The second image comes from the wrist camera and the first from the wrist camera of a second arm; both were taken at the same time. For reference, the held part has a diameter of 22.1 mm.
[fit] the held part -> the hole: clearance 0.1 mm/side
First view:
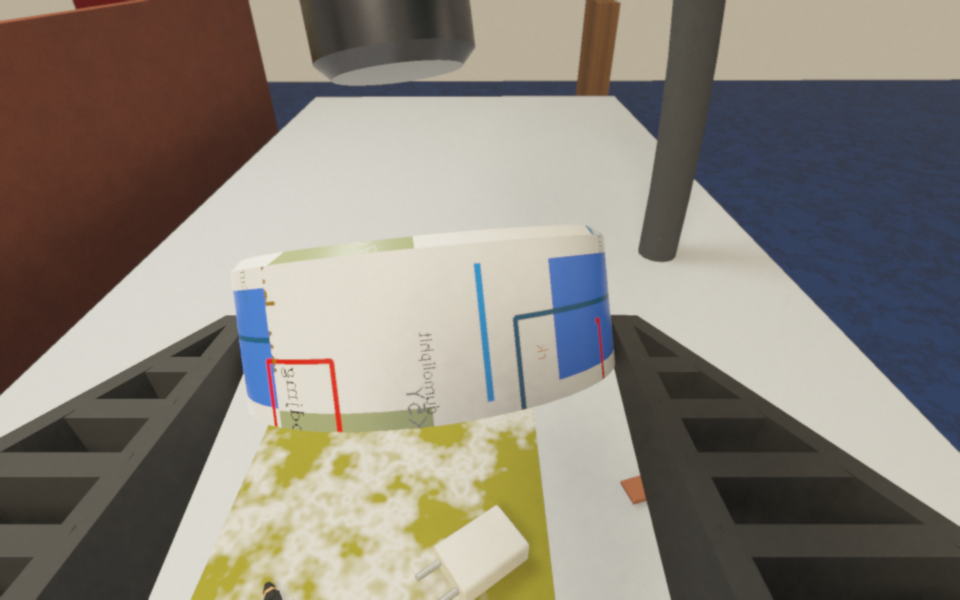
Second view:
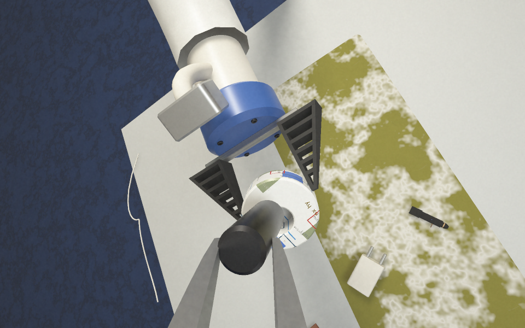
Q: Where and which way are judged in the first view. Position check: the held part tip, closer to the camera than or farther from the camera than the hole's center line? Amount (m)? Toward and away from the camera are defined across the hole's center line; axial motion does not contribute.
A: 0.016 m closer
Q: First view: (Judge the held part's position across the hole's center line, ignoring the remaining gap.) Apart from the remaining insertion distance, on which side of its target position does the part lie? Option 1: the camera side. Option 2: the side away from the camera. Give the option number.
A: 1
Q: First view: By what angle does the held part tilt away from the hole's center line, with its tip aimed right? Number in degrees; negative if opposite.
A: 3
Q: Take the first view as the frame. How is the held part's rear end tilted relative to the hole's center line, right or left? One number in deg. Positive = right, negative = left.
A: -3
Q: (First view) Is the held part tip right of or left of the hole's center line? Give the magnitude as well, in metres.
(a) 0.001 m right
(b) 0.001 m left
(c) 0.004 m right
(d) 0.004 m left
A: d
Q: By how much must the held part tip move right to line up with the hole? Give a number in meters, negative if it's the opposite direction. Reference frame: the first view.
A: 0.004
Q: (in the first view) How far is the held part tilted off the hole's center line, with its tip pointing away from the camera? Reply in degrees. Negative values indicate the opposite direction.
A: 13
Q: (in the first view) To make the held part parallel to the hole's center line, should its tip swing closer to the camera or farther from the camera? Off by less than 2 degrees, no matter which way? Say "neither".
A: closer
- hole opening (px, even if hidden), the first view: [444, 245]
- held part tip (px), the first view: [398, 73]
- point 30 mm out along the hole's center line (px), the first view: [425, 69]
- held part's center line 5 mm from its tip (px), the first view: [391, 34]
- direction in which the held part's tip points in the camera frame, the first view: [0.13, 0.95, 0.29]
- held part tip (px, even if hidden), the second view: [268, 216]
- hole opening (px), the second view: [278, 221]
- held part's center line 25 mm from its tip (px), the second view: [260, 225]
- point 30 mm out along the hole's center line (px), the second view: [277, 241]
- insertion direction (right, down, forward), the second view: [0.08, -0.26, 0.96]
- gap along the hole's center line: 0.023 m
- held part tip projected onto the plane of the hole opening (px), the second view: [270, 202]
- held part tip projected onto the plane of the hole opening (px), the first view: [417, 243]
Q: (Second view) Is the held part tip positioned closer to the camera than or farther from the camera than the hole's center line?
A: closer
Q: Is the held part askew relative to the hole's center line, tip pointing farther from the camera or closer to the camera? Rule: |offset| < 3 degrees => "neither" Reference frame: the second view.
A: farther
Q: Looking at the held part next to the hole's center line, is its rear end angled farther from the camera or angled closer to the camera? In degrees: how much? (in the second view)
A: 12 degrees closer
